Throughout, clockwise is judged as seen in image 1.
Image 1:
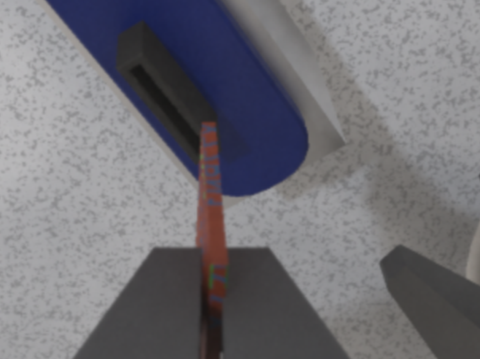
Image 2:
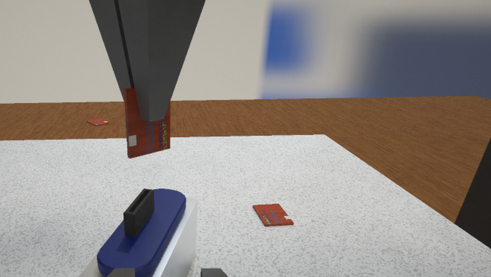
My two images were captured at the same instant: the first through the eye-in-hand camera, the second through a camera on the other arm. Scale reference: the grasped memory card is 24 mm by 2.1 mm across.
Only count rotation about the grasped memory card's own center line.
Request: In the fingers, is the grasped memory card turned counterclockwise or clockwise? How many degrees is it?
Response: Clockwise, 3 deg
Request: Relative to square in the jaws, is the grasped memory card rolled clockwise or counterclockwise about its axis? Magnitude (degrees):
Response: Clockwise, 3 deg
